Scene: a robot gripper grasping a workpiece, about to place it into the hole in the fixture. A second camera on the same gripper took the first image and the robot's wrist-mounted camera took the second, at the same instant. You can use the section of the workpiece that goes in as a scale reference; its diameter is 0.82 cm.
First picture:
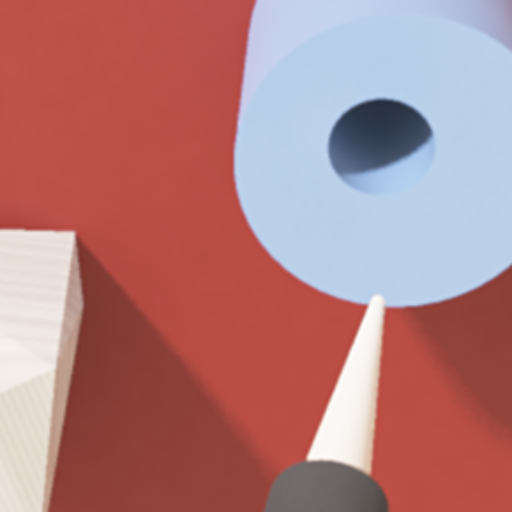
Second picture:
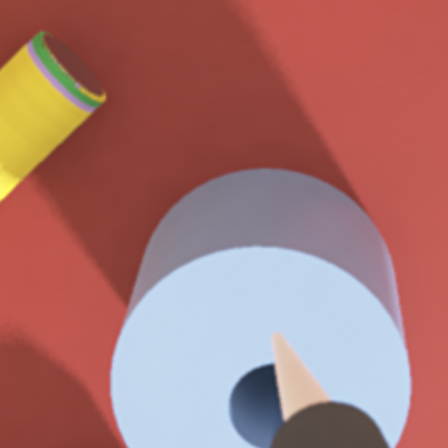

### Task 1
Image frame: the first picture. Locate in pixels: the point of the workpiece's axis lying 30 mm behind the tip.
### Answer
(344, 443)
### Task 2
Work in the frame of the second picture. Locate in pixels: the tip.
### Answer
(277, 337)
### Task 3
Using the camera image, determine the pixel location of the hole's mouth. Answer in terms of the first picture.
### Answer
(381, 147)
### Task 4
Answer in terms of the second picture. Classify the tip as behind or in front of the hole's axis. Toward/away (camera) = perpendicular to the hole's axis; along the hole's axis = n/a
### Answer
In front
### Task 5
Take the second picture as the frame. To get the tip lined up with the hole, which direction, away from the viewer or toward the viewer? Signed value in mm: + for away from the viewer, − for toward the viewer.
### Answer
+16
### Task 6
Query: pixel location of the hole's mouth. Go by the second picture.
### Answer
(276, 408)
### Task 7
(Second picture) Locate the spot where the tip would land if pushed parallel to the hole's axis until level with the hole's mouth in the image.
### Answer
(278, 305)
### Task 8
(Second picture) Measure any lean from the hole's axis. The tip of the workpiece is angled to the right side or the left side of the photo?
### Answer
It is angled to the left side.
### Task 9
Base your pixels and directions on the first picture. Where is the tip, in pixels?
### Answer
(378, 301)
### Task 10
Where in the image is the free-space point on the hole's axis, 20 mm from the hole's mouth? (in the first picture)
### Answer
(386, 219)
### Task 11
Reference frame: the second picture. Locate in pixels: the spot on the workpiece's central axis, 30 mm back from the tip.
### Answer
(312, 419)
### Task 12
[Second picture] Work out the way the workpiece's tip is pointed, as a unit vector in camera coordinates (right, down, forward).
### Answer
[-0.18, -0.36, 0.91]
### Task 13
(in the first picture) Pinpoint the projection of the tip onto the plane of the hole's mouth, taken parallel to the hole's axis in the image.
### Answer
(376, 252)
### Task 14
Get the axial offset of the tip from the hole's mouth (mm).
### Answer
13 mm
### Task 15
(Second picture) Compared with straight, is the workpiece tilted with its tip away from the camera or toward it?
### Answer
It's tilted with its tip away from the camera.
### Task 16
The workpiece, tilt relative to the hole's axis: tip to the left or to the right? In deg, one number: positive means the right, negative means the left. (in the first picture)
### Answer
+9
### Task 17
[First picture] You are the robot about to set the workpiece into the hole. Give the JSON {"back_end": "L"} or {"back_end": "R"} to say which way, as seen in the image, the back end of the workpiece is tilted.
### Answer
{"back_end": "L"}
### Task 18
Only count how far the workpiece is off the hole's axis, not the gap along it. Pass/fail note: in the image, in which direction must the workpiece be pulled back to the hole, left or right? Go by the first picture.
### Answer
Right
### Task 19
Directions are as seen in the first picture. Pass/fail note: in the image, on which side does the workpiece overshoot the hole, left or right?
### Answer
Left
